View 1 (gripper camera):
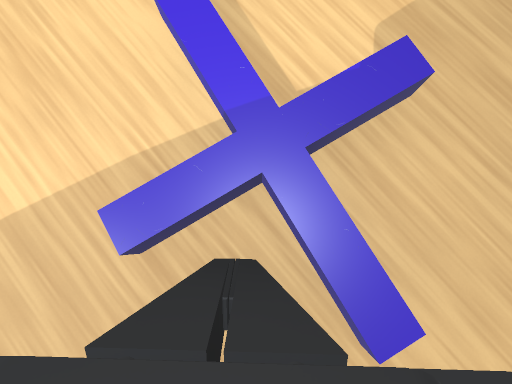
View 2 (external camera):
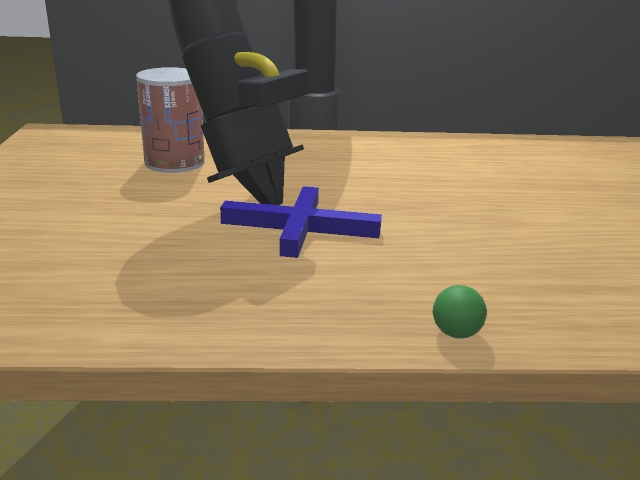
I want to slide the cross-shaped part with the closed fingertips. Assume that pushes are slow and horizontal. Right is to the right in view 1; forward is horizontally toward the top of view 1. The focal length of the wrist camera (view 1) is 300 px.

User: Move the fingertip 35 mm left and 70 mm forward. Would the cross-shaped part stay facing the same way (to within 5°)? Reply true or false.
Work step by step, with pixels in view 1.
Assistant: The push goes from [235, 272] to [155, 99].
In view 1, it goes mostly up.
The center of mass is at [270, 147]. Projected to the push's height, it's at [269, 151].
The push's line passes left of the center of mass.
Pushing up, left of the center of mass, turns it clockwise.
Answer: false

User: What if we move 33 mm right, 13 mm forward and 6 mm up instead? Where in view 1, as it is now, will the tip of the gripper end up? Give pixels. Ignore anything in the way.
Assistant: [325, 237]
